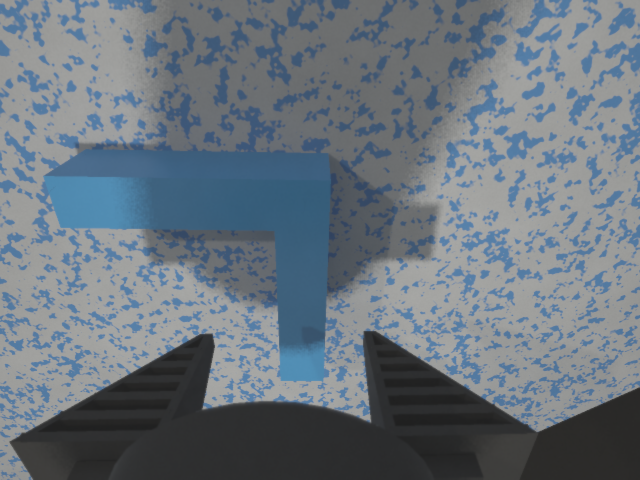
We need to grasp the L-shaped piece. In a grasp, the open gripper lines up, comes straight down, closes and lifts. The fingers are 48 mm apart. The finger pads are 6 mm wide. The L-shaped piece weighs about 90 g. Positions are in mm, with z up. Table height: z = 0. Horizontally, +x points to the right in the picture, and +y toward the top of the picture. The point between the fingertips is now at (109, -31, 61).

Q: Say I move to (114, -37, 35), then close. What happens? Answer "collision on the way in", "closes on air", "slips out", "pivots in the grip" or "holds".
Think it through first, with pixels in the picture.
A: Open fingertips: (244, 302) and (369, 300)
Their height above the table: 35 mm
Way in: clear.
Between the pads: nothing. They close 5 mm short of it.
Answer: closes on air

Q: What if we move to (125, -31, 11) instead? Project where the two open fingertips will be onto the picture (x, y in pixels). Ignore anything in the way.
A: (276, 255) and (388, 254)

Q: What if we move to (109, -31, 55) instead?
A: (217, 326) and (361, 324)

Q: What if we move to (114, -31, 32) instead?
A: (243, 284) and (369, 282)
